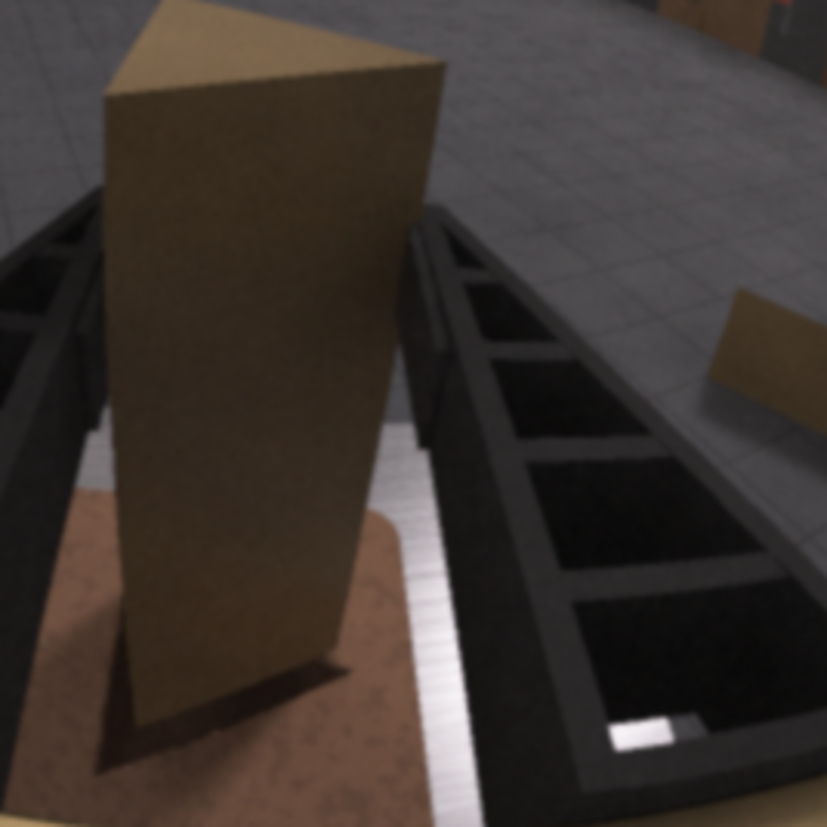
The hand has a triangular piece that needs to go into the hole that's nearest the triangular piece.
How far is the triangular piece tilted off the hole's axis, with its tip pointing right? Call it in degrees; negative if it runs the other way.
-1.4
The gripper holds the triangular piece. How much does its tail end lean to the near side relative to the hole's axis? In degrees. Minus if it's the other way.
0.0
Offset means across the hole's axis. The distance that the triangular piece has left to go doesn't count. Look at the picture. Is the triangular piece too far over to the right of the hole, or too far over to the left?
right
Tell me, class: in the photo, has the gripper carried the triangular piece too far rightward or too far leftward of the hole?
It has carried it too far rightward.
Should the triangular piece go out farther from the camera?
No
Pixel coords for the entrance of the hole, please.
(191, 665)
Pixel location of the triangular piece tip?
(211, 641)
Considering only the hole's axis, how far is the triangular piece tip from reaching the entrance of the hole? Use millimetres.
1.5 mm
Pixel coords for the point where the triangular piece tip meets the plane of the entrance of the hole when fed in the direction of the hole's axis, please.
(211, 646)
